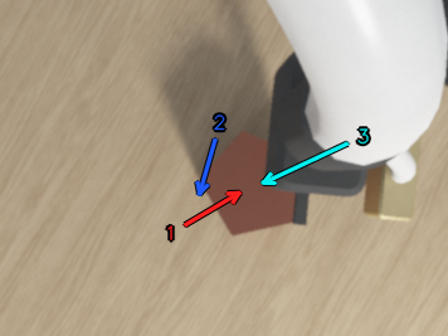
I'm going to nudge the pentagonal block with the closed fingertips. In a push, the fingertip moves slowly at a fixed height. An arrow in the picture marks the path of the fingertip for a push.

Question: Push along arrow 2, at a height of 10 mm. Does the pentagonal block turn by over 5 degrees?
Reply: Yes
